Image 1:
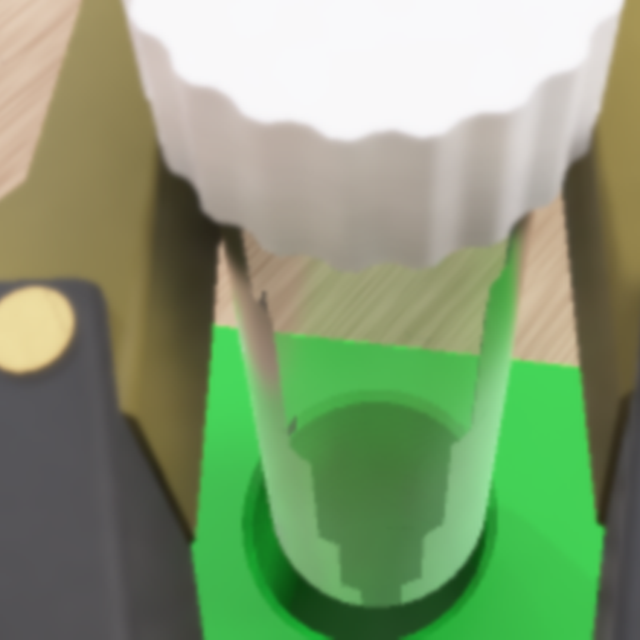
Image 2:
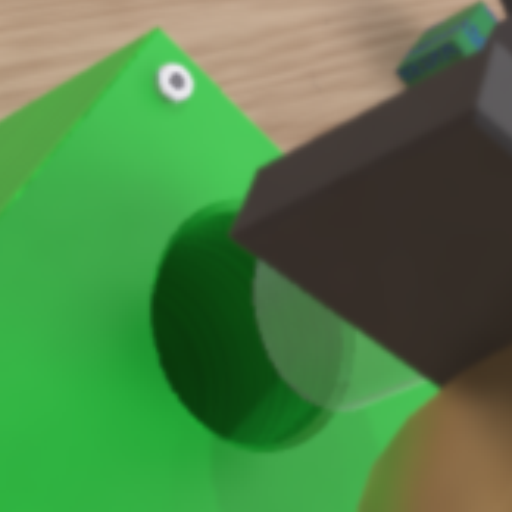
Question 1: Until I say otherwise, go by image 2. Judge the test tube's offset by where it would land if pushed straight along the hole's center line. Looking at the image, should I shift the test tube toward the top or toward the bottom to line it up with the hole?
Shift it toward the top of the image.
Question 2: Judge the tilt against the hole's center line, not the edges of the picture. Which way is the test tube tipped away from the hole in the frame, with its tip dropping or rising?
rising
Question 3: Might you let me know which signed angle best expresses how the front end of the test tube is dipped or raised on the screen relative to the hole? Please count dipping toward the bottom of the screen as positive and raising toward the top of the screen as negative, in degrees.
-2°
